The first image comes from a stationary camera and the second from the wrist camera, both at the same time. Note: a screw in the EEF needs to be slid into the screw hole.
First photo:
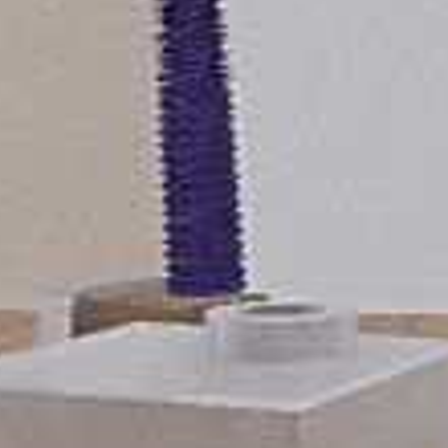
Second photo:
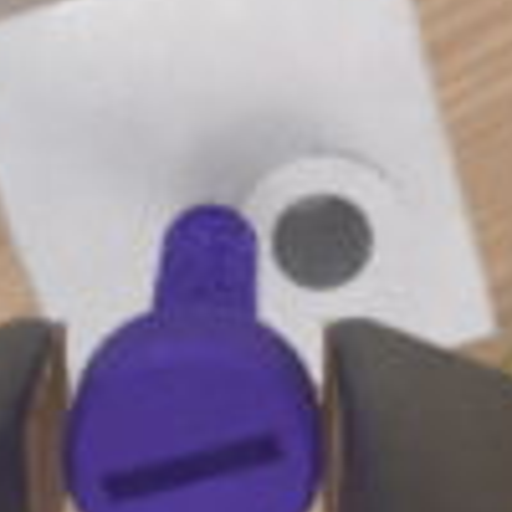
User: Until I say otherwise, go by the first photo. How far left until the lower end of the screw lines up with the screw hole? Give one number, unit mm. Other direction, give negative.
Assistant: -10.4
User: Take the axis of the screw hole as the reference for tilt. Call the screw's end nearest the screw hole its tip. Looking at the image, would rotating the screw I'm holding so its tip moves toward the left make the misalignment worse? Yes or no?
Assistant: No
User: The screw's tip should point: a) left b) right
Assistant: a
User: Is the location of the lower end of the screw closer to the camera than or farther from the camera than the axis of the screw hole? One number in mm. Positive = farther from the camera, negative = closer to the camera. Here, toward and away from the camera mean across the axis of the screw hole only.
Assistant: -9.0
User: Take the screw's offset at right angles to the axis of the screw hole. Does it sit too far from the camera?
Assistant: No.
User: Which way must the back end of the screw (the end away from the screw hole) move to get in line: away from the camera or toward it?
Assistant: Away from the camera
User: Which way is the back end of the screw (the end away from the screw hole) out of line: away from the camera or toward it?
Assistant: Toward it
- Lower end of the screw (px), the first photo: (206, 290)
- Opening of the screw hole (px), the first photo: (280, 310)
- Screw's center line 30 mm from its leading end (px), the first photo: (193, 77)
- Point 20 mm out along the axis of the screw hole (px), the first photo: (276, 171)
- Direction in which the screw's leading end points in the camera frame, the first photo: [0.06, 1.00, -0.01]
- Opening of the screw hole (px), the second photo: (321, 242)
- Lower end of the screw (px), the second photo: (210, 248)
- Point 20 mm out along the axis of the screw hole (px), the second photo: (337, 302)
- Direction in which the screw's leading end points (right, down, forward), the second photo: [0.00, -0.37, 0.93]
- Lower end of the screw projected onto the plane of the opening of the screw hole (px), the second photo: (209, 236)
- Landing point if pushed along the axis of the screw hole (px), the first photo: (207, 320)
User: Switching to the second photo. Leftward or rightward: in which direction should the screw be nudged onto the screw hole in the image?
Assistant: Rightward
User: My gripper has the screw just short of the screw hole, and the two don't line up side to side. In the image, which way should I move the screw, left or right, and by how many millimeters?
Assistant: Right, 13.4 mm
